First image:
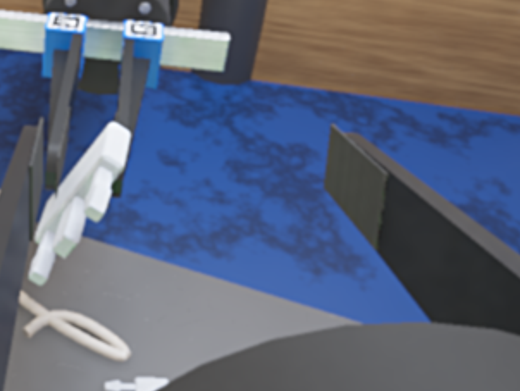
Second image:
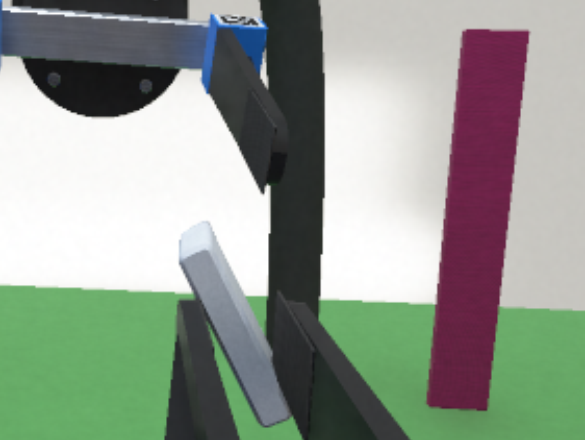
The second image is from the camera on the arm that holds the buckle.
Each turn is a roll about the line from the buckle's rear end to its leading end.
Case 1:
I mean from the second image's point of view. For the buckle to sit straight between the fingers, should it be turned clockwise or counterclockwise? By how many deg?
28° clockwise
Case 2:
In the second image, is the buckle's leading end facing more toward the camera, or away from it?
Away
